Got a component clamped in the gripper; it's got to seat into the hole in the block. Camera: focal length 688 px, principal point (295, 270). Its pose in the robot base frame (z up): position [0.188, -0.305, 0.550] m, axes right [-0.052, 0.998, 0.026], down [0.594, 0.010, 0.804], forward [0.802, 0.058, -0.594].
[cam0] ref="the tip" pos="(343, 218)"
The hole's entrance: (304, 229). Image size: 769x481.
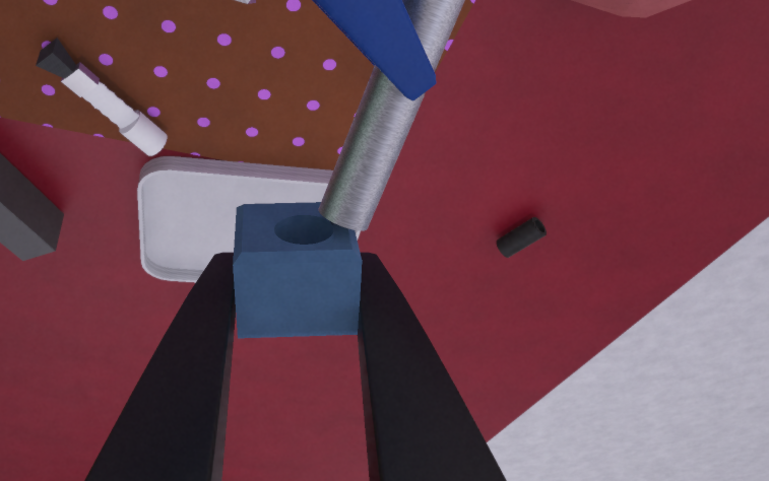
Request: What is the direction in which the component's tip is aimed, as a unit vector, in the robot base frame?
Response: [0.83, -0.31, 0.46]
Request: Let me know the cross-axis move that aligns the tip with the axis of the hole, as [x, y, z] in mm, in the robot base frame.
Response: [0.3, -7.5, 0.3]
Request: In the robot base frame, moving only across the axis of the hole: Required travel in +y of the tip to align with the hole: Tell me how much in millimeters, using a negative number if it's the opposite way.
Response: -7.5
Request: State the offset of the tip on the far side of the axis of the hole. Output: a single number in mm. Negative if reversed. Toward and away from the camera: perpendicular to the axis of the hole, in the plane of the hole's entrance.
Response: 0.8
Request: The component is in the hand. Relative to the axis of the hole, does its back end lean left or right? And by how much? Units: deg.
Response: 19.6° right
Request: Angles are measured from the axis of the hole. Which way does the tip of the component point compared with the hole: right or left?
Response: Left
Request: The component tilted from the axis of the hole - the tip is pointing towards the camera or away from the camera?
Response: towards
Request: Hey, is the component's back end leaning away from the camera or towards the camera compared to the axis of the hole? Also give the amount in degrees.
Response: 10.1° away
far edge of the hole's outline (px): (304, 215)
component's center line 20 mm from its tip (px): (383, 120)
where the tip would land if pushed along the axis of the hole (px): (342, 227)
